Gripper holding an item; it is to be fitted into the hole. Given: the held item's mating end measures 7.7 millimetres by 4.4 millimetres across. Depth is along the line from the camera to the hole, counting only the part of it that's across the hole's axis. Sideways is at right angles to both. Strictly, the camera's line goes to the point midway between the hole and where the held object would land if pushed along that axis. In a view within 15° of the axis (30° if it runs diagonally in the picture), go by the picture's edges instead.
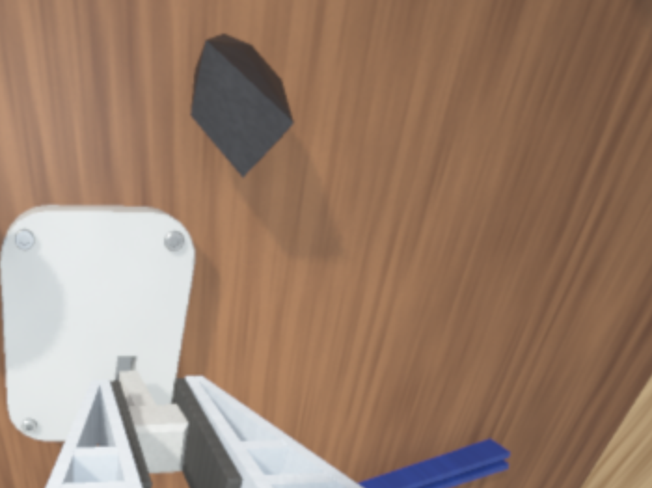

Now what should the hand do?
Swing the item's tail end 3° to the left and 3° further from the camera, pivoting on its tip. Roll it 2° clockwise, as seen from its tail end. Move the item 0.8 mm to the right and 0.9 mm nearer to the camera. Then guide it straight in.
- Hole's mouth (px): [126, 371]
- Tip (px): [127, 385]
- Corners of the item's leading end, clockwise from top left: [119, 371], [137, 370], [135, 399], [118, 400]
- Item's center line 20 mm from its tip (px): [146, 425]
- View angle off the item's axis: 27°
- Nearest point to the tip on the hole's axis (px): [129, 381]
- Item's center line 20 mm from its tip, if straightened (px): [143, 431]
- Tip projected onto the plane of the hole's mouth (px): [124, 375]
